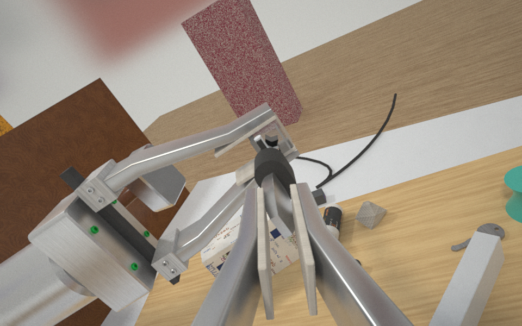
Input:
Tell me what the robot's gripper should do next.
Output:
It's lined up and straight, so push it straight in.
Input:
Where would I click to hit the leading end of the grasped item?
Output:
(272, 151)
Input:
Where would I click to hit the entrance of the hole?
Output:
(271, 147)
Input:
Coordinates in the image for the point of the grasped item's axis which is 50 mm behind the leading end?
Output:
(278, 200)
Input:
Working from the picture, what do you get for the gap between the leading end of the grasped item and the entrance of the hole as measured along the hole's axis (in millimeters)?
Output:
5 mm
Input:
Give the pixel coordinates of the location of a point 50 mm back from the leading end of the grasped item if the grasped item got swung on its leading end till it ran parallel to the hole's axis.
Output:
(277, 200)
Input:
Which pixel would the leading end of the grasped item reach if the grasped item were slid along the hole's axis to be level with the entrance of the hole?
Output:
(271, 147)
